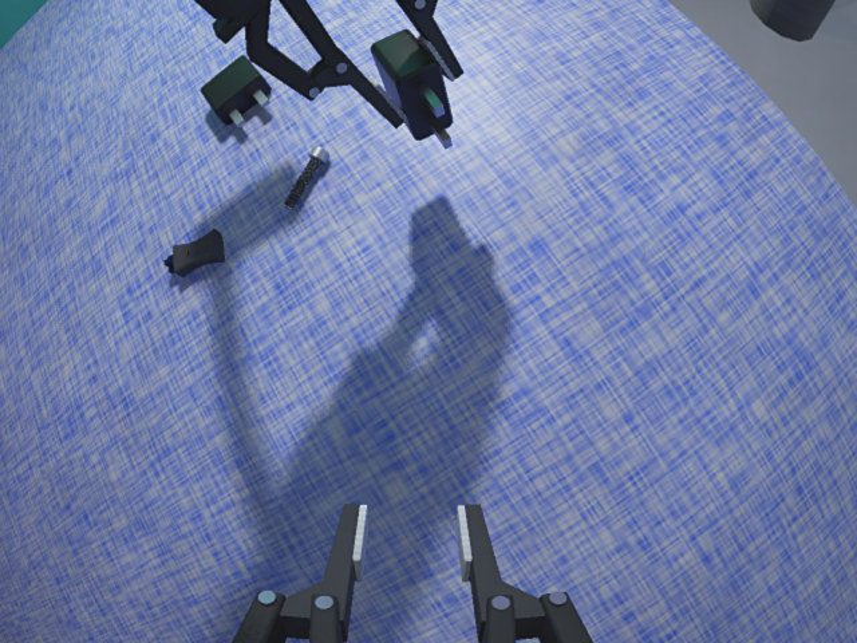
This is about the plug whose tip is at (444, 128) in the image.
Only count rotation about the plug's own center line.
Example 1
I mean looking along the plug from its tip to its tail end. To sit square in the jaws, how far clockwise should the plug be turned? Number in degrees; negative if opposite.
-14
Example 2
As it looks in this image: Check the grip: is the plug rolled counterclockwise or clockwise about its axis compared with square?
clockwise
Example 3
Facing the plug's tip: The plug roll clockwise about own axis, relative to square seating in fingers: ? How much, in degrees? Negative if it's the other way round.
14
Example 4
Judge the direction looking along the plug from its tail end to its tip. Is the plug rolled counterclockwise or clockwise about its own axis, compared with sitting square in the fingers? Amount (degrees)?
counterclockwise, 14 degrees
